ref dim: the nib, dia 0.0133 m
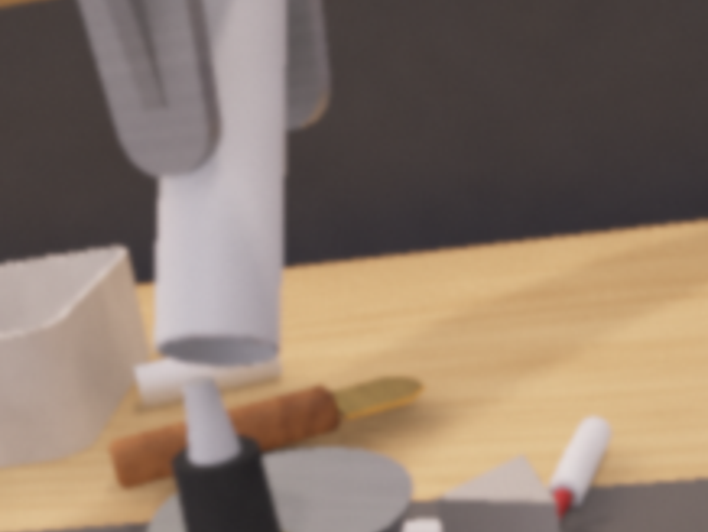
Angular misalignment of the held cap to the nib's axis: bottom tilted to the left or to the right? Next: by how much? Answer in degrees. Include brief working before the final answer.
Bottom at (217, 352)
30 mm back along its center line: (223, 130)
If it were straight, that would be at (163, 107)
The difference has a component of 58.6 px to the right
At about 8.17 px/mm, that's 58.6 / 8.17 = 7.2 mm
Its top leans asin(7.2 / 30) = 14° that way, so its bottom points to the left
Answer: Left, 14 degrees
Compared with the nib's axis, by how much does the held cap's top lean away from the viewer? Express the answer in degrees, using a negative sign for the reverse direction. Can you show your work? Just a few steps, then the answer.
If it were straight, the held cap would be seen about 74° from end-on
It's seen about 105° from end-on
Its top leans 105 - 74 = 31° away from the viewer, so its bottom points toward the viewer
Answer: 31
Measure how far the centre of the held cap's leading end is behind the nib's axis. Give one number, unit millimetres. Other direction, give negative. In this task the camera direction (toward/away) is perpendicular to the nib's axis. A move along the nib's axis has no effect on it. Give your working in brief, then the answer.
Bottom at (217, 352), nib at (198, 381)
Gap along the axis ≈ 4.4 mm
Pushed straight on, it lands at (225, 385)
Its miss has a component of 9.7 px toward the viewer
Scale that way ≈ 2.4 px/mm
Offset = 9.7 / 2.4 = 4.0 mm
Answer: -4.0
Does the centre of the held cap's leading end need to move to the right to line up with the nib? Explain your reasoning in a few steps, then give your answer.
Bottom at (217, 352), nib at (198, 381)
Gap along the axis ≈ 4.4 mm
Pushed straight on, it lands at (225, 385)
Its miss has a component of 25.0 px to the right
Scale that way ≈ 7.86 px/mm
Offset = 25.0 / 7.86 = 3.2 mm
Answer: No
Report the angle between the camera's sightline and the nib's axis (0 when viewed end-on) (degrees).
72 degrees
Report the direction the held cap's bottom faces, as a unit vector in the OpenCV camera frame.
[0.00, 0.98, -0.20]
